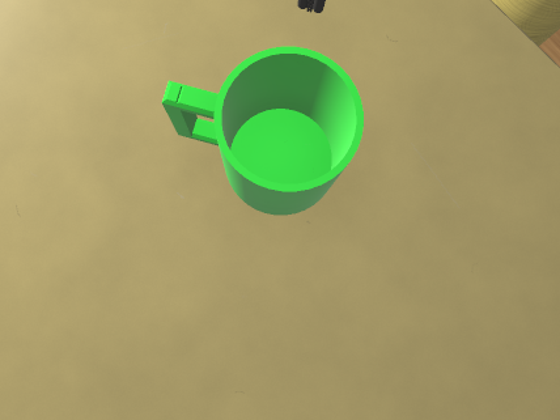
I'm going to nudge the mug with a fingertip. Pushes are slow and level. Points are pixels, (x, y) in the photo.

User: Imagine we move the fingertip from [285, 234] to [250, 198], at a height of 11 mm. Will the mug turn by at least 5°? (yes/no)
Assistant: yes
